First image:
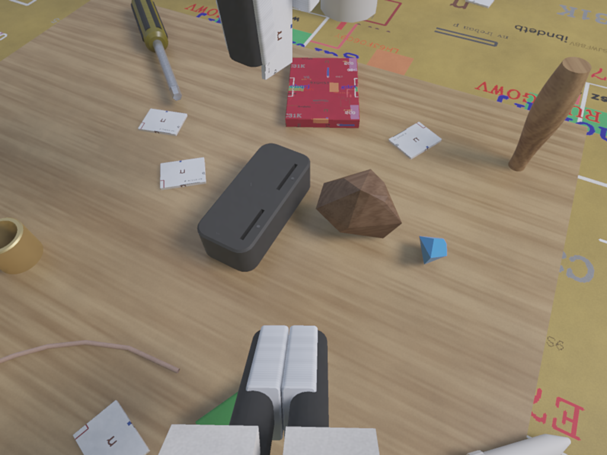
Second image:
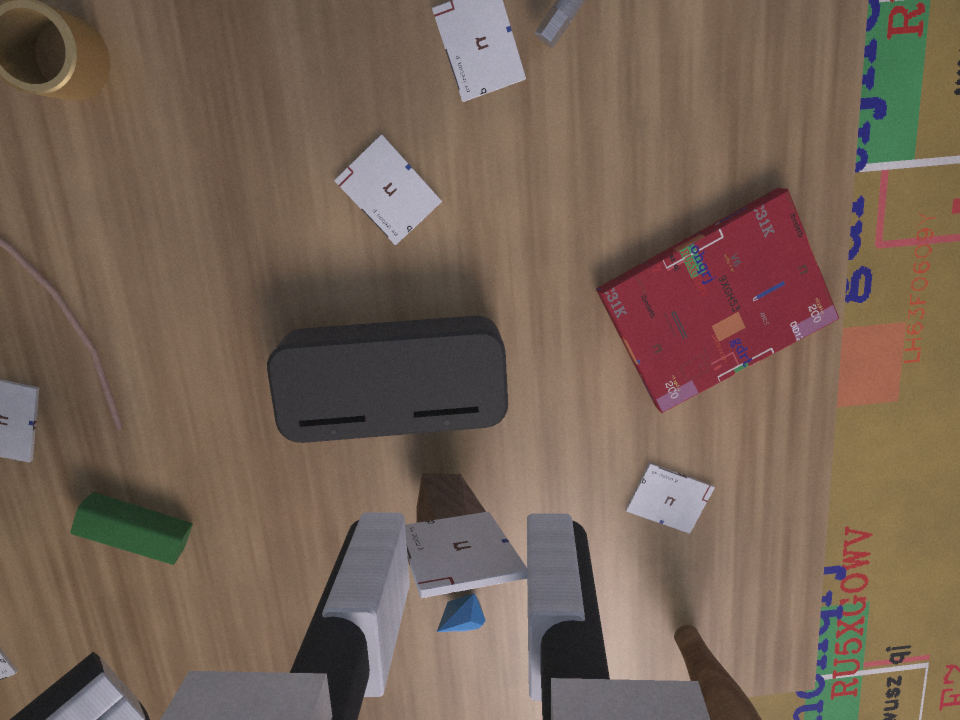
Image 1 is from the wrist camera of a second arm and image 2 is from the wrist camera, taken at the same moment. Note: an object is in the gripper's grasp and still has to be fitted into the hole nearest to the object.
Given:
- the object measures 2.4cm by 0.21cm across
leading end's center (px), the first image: (277, 70)
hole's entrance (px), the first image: (287, 176)
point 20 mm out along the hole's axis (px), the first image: (285, 154)
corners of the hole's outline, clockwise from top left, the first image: (294, 163), (297, 164), (279, 190), (276, 188)
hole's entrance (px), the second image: (446, 412)
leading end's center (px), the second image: (444, 521)
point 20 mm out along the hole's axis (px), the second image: (447, 433)
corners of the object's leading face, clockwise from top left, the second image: (398, 525), (488, 511), (489, 518), (398, 533)
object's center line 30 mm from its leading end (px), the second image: (473, 579)
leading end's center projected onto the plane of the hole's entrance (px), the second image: (440, 412)
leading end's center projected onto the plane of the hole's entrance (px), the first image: (285, 178)

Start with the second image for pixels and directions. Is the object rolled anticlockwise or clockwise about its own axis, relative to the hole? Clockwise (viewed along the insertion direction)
clockwise

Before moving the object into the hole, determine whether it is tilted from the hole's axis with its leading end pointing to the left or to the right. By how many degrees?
left, 11°

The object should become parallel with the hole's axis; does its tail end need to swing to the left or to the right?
left

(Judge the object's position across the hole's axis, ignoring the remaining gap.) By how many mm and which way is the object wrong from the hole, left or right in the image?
1.9 mm left

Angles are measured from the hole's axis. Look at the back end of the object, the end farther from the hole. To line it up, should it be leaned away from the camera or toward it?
Away
